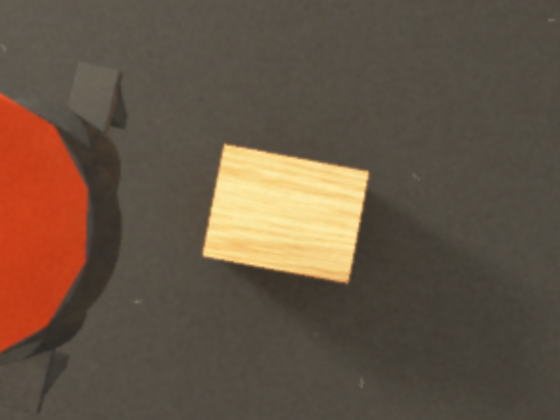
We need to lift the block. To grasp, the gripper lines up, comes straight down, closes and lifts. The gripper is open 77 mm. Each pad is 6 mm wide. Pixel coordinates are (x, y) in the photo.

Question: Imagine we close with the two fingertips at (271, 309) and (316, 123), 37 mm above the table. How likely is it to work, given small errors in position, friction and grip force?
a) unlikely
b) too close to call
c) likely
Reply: c
